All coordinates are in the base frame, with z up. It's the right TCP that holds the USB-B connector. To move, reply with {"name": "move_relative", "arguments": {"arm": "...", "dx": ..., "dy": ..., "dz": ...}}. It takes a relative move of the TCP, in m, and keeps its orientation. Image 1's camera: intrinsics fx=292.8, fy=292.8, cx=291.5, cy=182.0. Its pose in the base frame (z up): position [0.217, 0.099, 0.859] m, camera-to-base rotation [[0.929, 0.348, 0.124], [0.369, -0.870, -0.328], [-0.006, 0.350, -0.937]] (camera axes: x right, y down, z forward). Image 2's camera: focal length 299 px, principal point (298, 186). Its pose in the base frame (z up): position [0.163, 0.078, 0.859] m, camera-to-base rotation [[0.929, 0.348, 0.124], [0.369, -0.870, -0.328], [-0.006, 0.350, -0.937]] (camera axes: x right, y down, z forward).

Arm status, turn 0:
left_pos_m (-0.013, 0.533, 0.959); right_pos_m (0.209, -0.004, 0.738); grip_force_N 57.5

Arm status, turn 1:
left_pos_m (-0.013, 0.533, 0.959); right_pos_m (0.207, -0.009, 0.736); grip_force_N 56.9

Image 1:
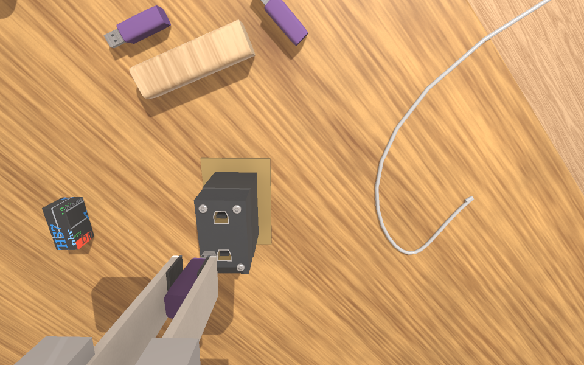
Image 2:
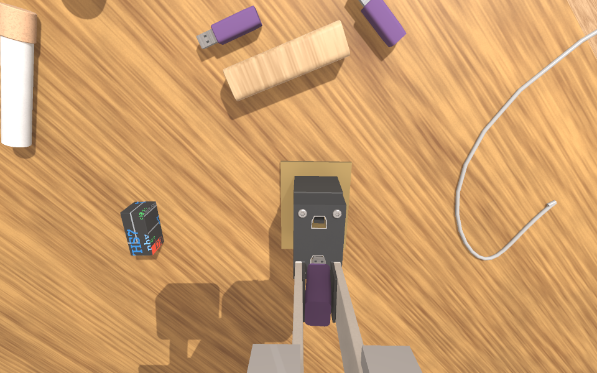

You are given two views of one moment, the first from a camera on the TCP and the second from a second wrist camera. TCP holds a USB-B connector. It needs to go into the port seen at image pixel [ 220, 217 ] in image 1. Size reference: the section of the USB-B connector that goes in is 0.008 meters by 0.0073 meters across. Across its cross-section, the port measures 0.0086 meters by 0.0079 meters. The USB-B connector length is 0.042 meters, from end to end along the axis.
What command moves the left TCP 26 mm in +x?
{"name": "move_relative", "arguments": {"arm": "left", "dx": 0.026, "dy": 0.000, "dz": 0.000}}
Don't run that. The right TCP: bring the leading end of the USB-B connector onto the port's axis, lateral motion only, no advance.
{"name": "move_relative", "arguments": {"arm": "right", "dx": -0.003, "dy": 0.012, "dz": 0.000}}
